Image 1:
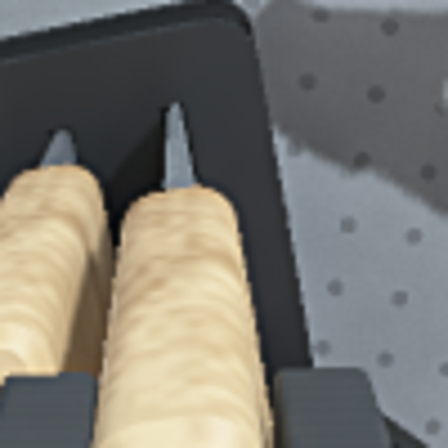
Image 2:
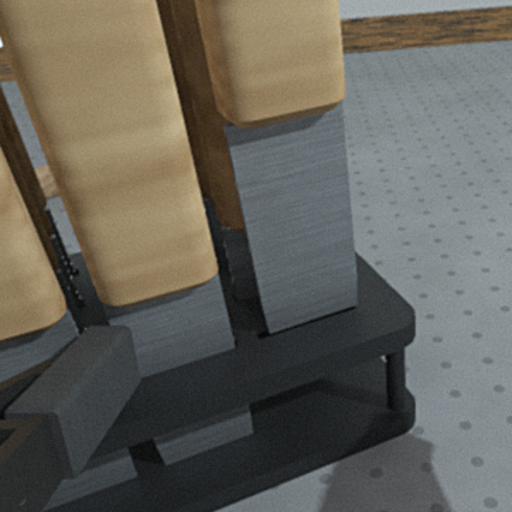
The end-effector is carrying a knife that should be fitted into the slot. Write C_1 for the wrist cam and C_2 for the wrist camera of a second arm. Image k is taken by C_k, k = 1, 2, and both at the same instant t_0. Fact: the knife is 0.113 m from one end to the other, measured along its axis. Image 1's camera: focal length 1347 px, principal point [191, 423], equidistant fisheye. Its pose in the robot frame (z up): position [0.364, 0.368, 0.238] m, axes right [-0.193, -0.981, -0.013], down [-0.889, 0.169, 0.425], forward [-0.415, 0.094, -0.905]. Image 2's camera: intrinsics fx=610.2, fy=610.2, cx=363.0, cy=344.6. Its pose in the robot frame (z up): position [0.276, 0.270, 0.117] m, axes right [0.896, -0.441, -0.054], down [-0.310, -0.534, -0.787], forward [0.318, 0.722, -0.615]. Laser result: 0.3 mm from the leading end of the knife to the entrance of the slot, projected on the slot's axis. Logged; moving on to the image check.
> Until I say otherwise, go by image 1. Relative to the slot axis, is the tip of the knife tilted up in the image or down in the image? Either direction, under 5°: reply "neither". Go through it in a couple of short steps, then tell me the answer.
Tip at [189, 171]
50 mm back along its center line: [189, 281]
If it were straight, that would be at [182, 274]
The difference has a component of 6.6 px down in the image
At about 7.84 px/mm, that's 6.6 / 7.84 = 0.8 mm
Its back end leans asin(0.8 / 50) = 1° that way, so its tip points up in the image
=> neither
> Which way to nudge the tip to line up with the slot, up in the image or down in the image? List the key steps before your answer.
Tip at [189, 171], slot at [186, 182]
Gap along the axis ≈ 0.3 mm
Pushed straight in, it lands at [189, 170]
Its miss has a component of 12.1 px up in the image
Scale that way ≈ 6.18 px/mm
Offset = 12.1 / 6.18 = 2.0 mm
=> down
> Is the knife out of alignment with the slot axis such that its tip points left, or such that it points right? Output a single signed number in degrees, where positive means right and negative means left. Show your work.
Tip at [189, 171]
50 mm back along its center line: [189, 281]
If it were straight, that would be at [182, 274]
The difference has a component of 7.2 px right
At about 8.3 px/mm, that's 7.2 / 8.3 = 0.9 mm
Its back end leans asin(0.9 / 50) = 1° that way, so its tip points left
=> -1
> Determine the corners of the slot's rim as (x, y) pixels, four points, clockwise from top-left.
[162, 111], [180, 108], [210, 252], [192, 255]
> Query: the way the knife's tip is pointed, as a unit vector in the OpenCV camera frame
[0.00, -0.44, 0.90]
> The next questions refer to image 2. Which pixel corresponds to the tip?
[313, 317]
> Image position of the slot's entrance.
[305, 319]
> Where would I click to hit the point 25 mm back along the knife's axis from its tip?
[299, 221]
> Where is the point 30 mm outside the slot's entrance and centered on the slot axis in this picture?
[288, 200]
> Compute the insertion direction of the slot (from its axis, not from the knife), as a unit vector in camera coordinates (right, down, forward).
[0.05, 0.79, 0.61]
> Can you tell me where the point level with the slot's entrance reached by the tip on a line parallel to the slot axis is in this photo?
[313, 318]
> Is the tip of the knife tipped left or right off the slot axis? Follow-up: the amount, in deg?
1° right
